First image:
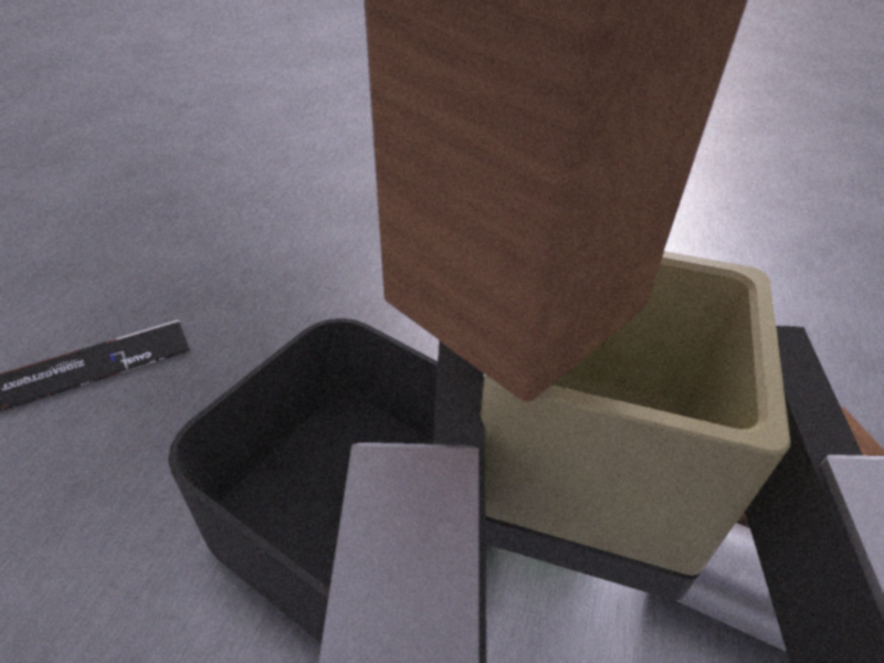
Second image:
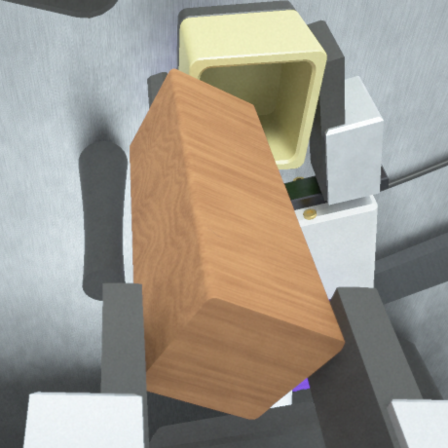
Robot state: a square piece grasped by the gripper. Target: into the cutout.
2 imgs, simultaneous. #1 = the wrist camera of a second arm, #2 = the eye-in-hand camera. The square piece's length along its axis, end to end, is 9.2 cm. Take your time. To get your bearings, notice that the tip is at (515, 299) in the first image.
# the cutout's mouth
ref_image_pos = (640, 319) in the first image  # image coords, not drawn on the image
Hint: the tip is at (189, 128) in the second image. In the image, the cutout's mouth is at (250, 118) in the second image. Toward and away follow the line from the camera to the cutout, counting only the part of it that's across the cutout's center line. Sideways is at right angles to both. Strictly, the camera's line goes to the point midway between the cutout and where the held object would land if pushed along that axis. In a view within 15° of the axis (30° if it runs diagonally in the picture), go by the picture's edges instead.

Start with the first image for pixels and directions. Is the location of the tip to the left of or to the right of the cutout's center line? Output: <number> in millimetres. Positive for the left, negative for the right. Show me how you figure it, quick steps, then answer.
Tip at (515, 299), cutout at (640, 319)
Gap along the axis ≈ 0.4 mm
Pushed straight in, it lands at (515, 301)
Its miss has a component of 126.0 px to the left
Scale that way ≈ 6.81 px/mm
Offset = 126.0 / 6.81 = 18.5 mm
Answer: 18.5
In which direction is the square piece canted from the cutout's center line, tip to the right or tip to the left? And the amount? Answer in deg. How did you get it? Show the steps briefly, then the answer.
Tip at (515, 299)
30 mm back along its center line: (540, 105)
If it were straight, that would be at (540, 105)
The difference has a component of 0.0 px to the right
At about 8.51 px/mm, that's 0.0 / 8.51 = 0.0 mm
Its rear end leans asin(0.0 / 30) = 0° that way
Answer: 0°
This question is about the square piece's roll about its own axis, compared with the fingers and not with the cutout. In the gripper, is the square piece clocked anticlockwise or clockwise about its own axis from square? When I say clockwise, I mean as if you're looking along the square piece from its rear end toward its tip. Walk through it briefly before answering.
Across its tip, its midline runs from (447, 257) to (594, 349)
Square in the fingers, that would run from (427, 275) to (611, 325)
So it's rolled about 23° clockwise
Answer: clockwise
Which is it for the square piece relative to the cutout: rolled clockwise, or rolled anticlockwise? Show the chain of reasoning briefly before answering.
Across its tip, its midline runs from (447, 257) to (594, 349)
Matched to the cutout, that would run from (424, 280) to (612, 320)
So it's rolled about 28° clockwise
Answer: clockwise
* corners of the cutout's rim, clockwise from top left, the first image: (551, 239), (749, 276), (762, 430), (509, 370)
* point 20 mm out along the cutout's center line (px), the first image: (679, 202)
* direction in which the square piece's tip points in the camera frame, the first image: [-0.02, 0.72, 0.69]
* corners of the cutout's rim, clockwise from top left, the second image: (200, 69), (315, 61), (294, 161), (195, 166)
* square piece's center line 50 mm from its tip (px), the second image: (209, 228)
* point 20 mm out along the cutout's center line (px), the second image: (263, 152)
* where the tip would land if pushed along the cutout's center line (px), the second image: (189, 127)
